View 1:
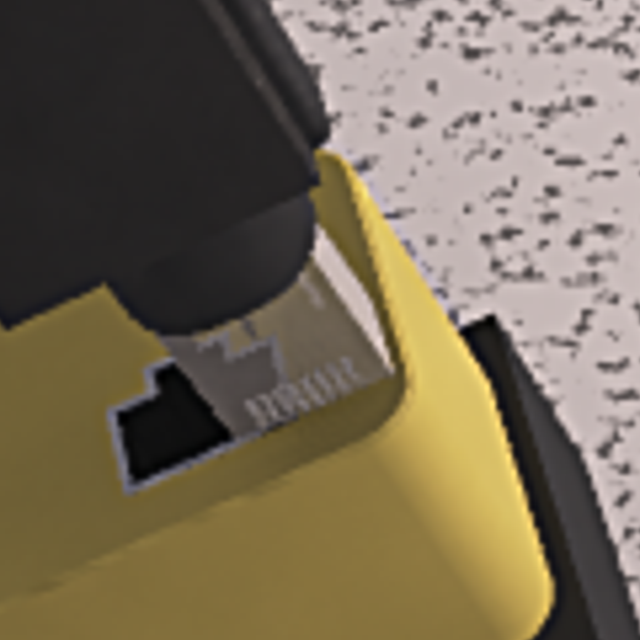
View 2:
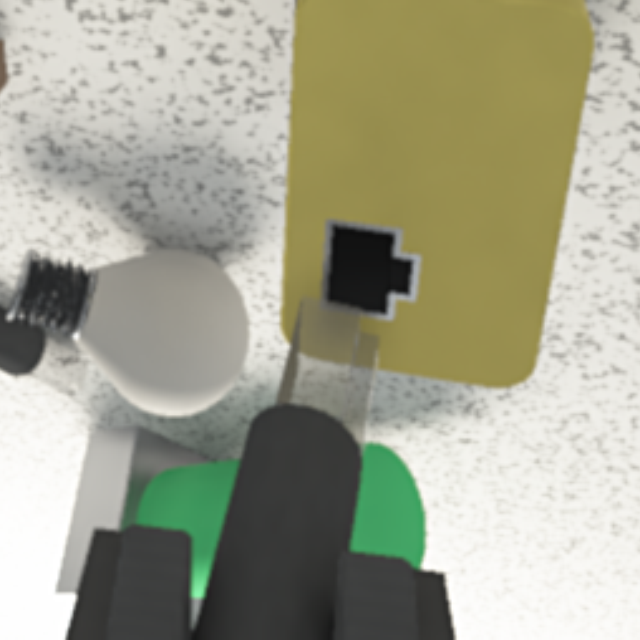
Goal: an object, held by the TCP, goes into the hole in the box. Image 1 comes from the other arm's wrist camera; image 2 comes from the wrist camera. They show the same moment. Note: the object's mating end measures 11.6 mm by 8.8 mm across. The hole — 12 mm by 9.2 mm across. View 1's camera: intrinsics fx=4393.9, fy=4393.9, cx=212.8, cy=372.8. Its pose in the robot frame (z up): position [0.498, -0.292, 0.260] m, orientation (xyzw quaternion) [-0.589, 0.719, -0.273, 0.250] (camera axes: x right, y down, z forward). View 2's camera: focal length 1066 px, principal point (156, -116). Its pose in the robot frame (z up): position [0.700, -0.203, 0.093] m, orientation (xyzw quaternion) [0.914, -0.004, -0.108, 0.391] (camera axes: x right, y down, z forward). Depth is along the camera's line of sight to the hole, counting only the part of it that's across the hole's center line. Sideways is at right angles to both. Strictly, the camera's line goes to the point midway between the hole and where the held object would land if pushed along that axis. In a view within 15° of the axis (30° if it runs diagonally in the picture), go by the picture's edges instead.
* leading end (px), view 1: (306, 372)
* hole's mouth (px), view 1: (201, 414)
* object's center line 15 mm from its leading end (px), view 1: (220, 255)
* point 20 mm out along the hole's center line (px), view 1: (76, 241)
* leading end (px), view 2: (329, 339)
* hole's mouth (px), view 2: (360, 270)
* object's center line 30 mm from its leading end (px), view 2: (273, 595)
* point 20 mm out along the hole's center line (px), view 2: (350, 421)
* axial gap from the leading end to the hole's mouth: 2.5 mm
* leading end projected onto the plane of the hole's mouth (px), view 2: (330, 322)
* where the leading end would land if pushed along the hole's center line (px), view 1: (320, 393)

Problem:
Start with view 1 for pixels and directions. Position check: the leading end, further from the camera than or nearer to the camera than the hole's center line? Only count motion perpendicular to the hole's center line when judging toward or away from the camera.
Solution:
nearer

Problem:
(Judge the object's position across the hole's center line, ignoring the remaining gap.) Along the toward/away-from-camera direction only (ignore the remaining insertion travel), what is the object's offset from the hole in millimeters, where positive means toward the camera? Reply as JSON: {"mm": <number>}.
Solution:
{"mm": 4.9}

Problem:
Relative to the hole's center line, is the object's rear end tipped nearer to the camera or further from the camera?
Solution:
nearer

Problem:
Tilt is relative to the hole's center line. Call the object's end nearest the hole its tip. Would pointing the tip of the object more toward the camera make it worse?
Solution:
No
